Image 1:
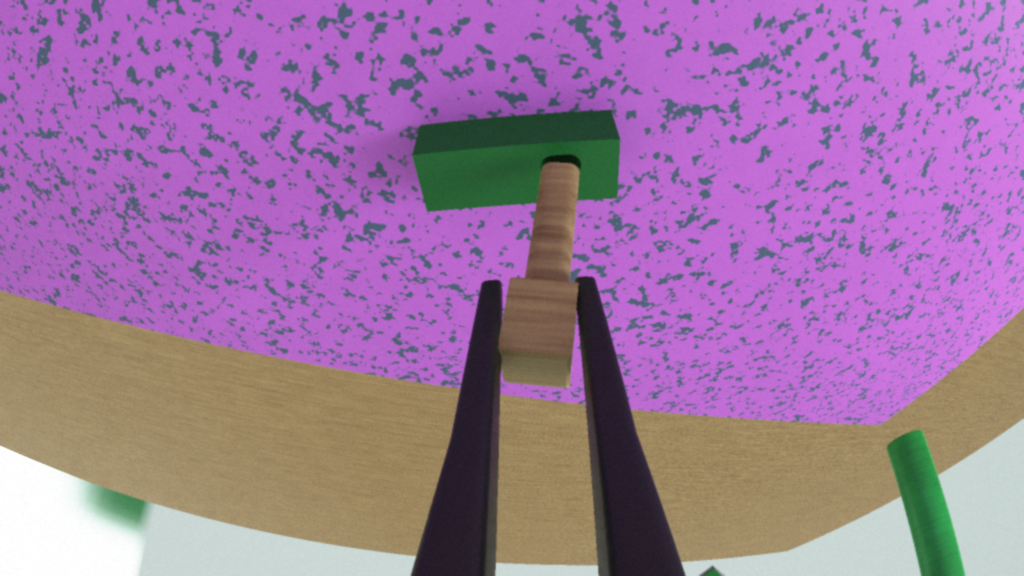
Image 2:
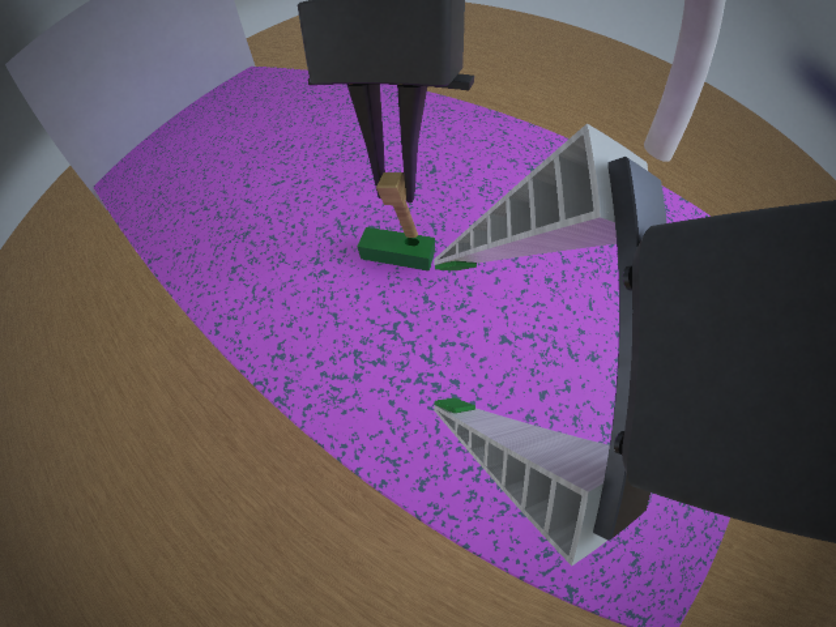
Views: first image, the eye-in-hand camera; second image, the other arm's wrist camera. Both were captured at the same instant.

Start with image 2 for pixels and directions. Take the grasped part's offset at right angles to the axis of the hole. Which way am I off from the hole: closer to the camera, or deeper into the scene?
Deeper into the scene.
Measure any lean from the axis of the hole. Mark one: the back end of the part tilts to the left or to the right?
left
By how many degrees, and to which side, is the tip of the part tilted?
10° to the right
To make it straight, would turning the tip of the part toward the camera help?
Yes
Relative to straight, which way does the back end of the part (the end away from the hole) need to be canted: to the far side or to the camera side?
Far side
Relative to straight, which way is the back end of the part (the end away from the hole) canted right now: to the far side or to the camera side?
Camera side
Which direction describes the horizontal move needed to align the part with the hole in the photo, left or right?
Left
